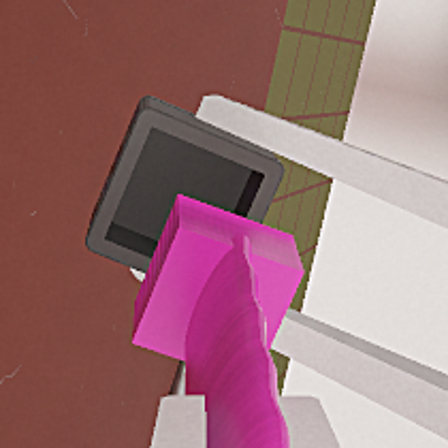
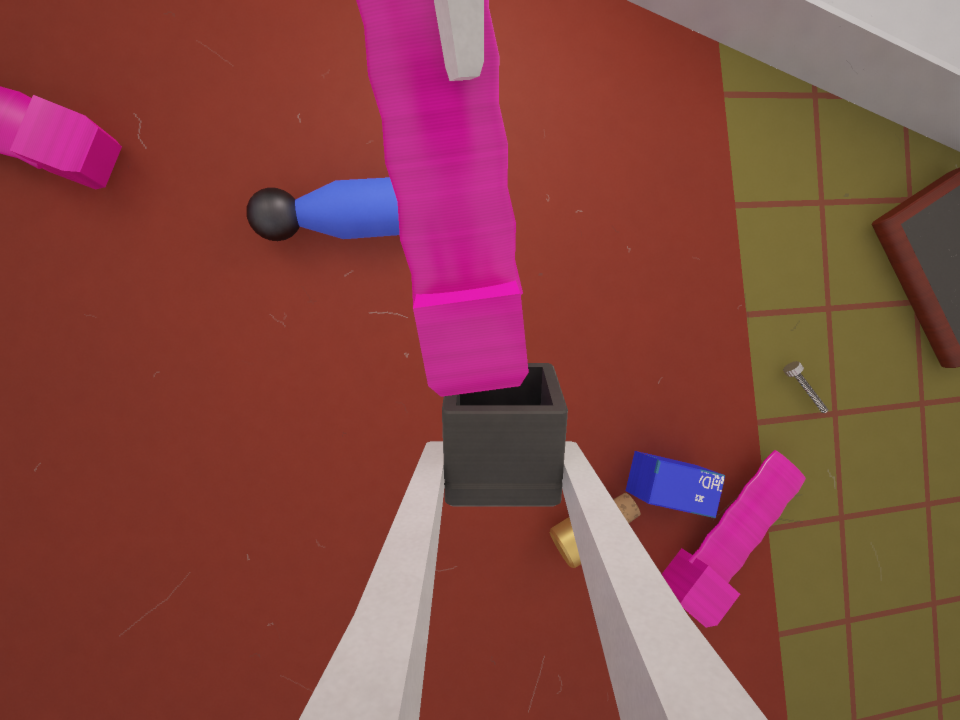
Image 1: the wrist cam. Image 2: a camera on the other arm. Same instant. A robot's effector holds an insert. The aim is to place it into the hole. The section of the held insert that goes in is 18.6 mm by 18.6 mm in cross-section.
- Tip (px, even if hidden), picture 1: [212, 260]
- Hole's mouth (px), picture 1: [184, 207]
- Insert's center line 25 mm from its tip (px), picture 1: [219, 326]
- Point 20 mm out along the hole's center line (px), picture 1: [188, 232]
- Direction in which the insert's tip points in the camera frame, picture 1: [0.00, -0.33, 0.94]
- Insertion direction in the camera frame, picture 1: [-0.02, -0.20, 0.98]
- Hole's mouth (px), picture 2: [502, 384]
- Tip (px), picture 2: [478, 373]
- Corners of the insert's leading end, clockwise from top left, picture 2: [442, 363], [512, 353], [519, 386], [440, 396]
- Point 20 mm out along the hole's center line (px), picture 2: [504, 295]
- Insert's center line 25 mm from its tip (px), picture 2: [460, 252]
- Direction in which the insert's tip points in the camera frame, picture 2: [0.13, 0.90, 0.42]
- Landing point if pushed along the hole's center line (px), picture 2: [478, 398]
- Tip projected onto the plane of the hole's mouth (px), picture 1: [210, 252]
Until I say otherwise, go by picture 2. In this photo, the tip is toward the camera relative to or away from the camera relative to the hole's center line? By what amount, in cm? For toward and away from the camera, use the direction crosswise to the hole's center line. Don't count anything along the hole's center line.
Toward, 0.69 cm
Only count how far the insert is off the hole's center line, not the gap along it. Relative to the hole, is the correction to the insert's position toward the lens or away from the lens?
Away from the lens
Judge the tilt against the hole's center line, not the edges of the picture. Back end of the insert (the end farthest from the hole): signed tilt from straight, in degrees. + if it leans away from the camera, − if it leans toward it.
-2°
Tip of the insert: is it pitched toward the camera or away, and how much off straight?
Away, 2°
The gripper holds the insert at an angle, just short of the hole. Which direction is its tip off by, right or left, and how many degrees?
Right, 7 degrees
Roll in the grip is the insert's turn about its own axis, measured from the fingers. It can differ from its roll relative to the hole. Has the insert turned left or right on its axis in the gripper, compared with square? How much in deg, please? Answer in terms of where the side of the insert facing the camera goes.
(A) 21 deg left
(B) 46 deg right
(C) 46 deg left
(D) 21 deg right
A
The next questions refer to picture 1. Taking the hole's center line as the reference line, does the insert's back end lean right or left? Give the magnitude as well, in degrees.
Left, 1 deg
